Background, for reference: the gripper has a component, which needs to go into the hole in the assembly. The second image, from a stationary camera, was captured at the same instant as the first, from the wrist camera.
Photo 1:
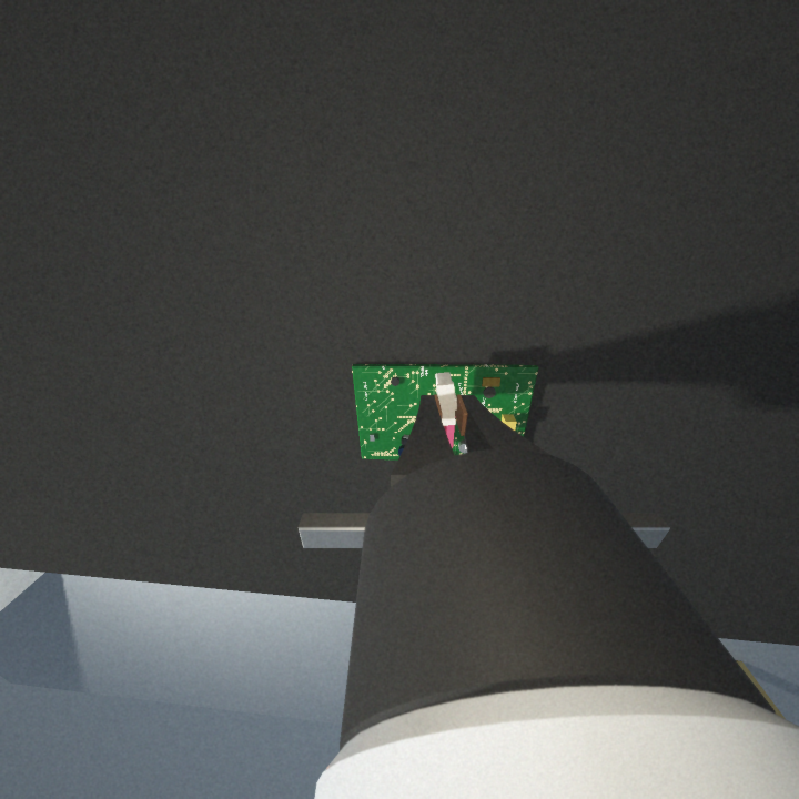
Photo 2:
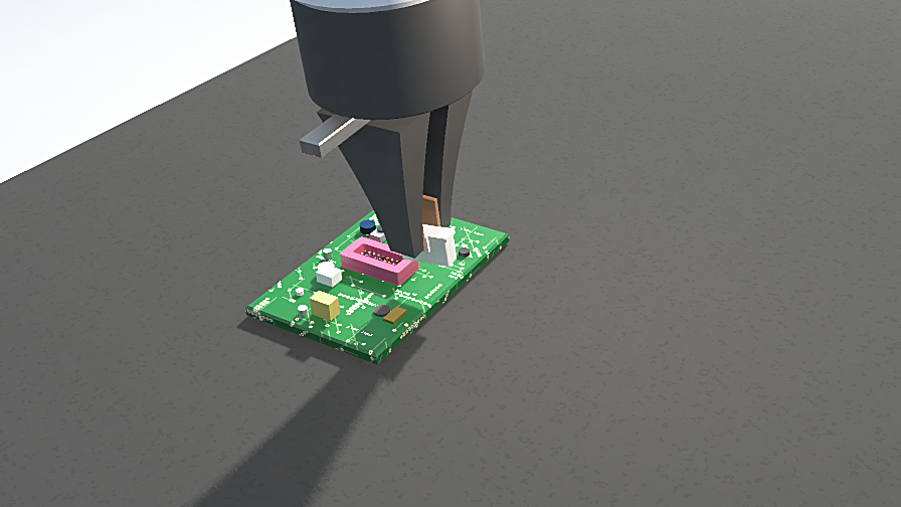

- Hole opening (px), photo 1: (440, 426)
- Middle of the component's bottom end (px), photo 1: (443, 391)
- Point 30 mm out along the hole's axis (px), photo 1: (443, 459)
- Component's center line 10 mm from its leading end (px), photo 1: (445, 401)
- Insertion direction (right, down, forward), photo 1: [0.08, -0.47, 0.88]
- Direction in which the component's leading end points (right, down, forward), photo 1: [0.02, -0.54, 0.84]
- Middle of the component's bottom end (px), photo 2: (429, 258)
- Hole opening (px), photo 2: (379, 254)
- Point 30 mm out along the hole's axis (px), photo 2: (373, 195)
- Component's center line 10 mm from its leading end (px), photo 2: (426, 239)
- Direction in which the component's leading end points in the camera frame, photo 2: [0.14, 0.83, 0.54]
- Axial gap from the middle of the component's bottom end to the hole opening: 6.5 mm
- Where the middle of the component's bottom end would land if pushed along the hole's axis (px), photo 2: (430, 271)
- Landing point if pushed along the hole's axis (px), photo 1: (443, 385)
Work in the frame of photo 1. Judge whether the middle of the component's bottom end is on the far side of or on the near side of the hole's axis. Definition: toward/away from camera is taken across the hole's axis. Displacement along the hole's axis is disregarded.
Near side
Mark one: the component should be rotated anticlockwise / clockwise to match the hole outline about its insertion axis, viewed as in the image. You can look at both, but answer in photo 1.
clockwise
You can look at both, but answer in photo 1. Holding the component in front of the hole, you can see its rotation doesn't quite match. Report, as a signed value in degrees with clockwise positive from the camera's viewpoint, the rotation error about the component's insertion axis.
-6 degrees
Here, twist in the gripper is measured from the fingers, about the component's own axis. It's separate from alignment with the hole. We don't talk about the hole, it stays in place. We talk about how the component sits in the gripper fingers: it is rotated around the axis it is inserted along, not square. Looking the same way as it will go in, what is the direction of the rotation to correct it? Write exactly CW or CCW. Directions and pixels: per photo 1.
CW
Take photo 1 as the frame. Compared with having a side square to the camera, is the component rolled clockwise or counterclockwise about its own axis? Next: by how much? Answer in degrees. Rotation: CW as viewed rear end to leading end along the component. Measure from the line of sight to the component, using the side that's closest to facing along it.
Clockwise, 7 degrees
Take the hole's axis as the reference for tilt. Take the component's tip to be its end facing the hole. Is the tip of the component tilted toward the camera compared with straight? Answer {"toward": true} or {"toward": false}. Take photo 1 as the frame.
{"toward": true}
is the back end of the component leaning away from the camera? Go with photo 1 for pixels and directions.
yes
